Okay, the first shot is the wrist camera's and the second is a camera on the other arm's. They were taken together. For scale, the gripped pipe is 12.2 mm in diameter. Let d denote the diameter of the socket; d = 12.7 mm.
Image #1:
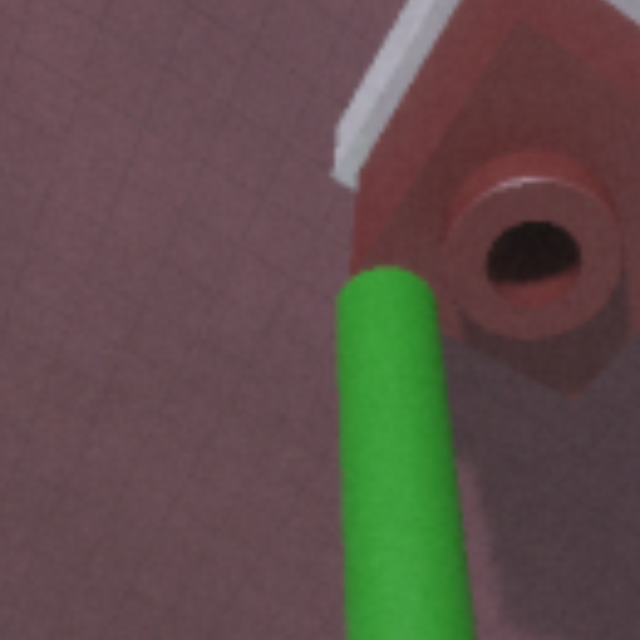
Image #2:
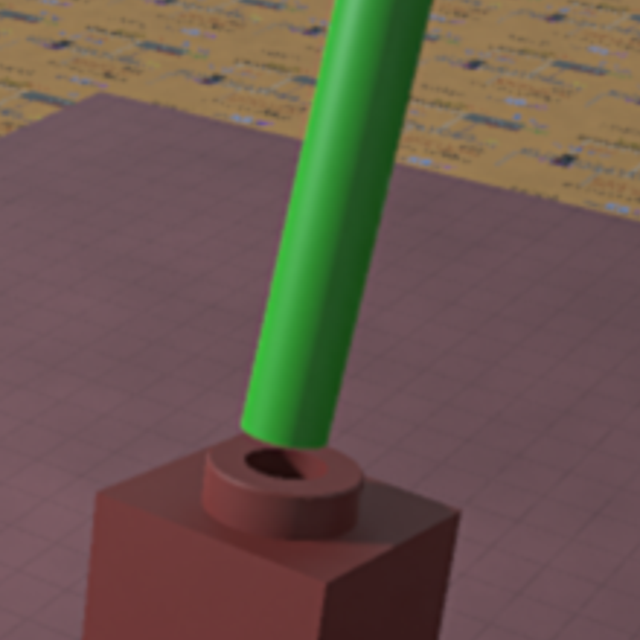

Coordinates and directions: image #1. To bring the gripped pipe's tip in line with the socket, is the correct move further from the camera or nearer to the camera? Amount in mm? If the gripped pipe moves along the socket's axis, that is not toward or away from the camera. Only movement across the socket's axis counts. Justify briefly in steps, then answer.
Image #1: tip at (387, 310), socket at (533, 265)
Image #2: tip at (284, 433), socket at (286, 463)
Let g be the gap along the axis, d the offset away from image #1's camera, and s the offset to the right in image #1
s ≈ -18.6 mm
In image #1 it looks 2.6 mm out along the axis: 0.53 g + 0.84 d + 0.1 s = 2.6
In image #2 it looks 4.1 mm out along the axis: 0.93 g + 0.02 d + 0.36 s = 4.1
Solving: g = 11.7 mm, d = -2.0 mm
Answer: 2.0 mm further

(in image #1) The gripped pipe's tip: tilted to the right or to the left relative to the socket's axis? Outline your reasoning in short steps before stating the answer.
Tip at (387, 310)
30 mm back along its center line: (401, 496)
If it were straight, that would be at (380, 479)
The difference has a component of 18.0 px to the right
At about 9.68 px/mm, that's 18.0 / 9.68 = 1.9 mm
Its tail end leans asin(1.9 / 30) = 4° that way, so its tip points to the left
Answer: left

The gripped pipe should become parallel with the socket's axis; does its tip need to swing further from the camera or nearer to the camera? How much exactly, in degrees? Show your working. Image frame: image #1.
If it were straight, the gripped pipe would be seen about 34° from end-on
It's seen about 39° from end-on
Its tail end leans 39 - 34 = 5° further from the camera, so its tip points nearer to the camera
Answer: 5° further

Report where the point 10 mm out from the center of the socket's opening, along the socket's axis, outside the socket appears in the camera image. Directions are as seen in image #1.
(539, 309)

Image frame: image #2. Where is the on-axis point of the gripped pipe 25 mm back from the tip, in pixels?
(325, 258)

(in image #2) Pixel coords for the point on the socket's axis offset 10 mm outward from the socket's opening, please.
(294, 401)

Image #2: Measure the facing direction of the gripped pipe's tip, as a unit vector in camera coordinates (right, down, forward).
[-0.20, 0.92, 0.34]

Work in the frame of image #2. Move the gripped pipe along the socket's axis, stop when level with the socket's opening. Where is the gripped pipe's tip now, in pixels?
(274, 511)

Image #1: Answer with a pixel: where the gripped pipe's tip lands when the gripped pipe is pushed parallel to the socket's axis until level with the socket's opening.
(389, 257)

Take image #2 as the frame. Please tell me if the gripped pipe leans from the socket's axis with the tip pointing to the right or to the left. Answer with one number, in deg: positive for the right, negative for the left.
-5

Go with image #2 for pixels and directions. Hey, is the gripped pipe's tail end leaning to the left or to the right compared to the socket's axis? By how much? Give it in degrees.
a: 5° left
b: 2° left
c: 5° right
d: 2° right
c
